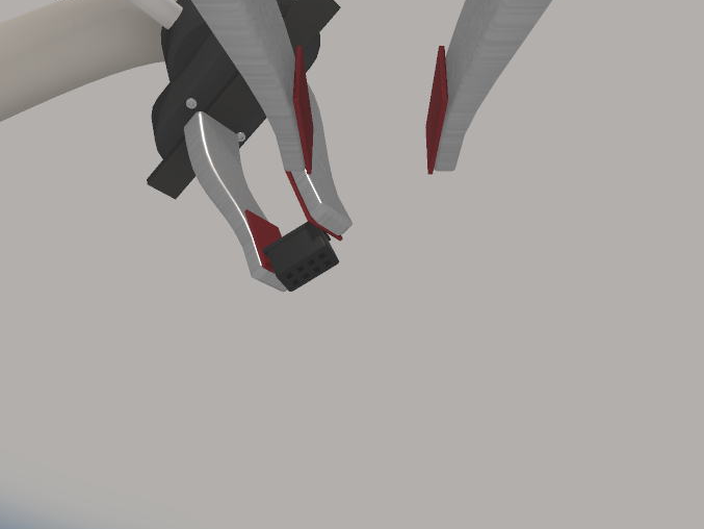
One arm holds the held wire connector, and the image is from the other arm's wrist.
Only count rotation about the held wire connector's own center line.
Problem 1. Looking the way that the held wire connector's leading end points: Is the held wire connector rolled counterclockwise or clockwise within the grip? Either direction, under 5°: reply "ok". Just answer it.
counterclockwise
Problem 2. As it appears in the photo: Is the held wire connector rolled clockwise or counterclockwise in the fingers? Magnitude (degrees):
19° clockwise
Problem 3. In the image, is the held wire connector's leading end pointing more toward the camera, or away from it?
toward
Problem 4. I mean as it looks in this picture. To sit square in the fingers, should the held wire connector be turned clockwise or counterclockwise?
counterclockwise
